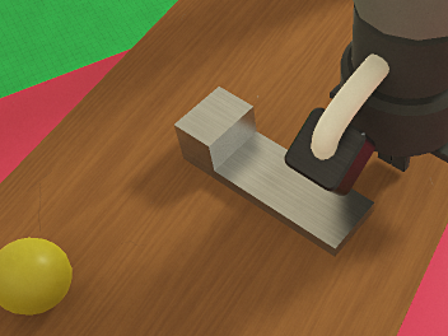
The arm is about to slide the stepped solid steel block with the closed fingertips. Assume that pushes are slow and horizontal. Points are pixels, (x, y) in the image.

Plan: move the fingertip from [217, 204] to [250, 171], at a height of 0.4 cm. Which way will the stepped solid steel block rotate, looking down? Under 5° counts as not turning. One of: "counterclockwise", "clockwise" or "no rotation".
no rotation
